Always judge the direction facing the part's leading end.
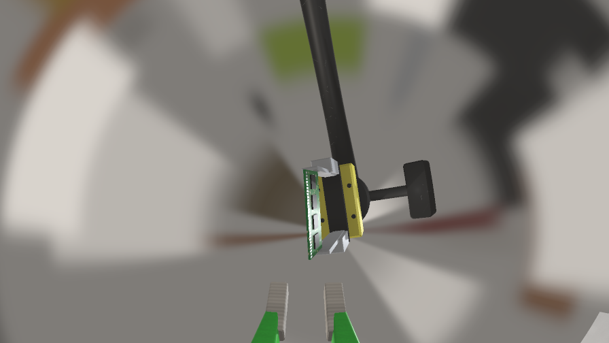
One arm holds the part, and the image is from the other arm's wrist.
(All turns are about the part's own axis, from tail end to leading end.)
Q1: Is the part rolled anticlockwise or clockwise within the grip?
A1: clockwise
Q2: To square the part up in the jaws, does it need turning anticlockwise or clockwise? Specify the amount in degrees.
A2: anticlockwise, 5°
